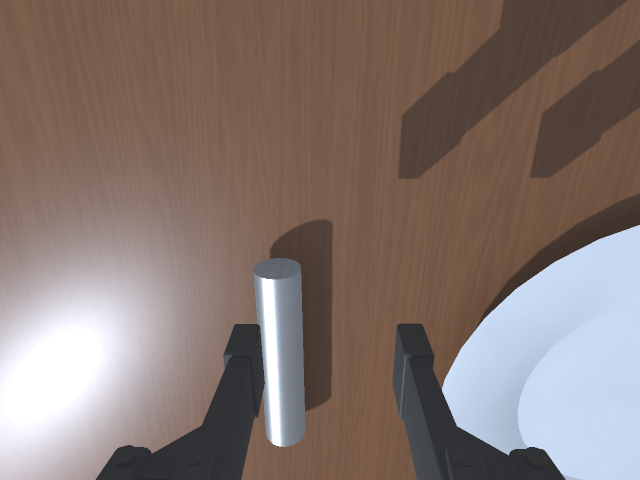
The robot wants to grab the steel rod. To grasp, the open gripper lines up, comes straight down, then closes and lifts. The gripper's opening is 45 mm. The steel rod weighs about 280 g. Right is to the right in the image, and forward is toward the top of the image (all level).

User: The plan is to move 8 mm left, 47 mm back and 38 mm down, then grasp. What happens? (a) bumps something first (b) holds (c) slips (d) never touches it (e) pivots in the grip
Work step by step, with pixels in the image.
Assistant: Open fingertips: (261, 383) and (356, 383)
Their height above the table: 25 mm
Way in: clear.
Between the pads: nothing. They close 3 mm short of it.
Answer: d
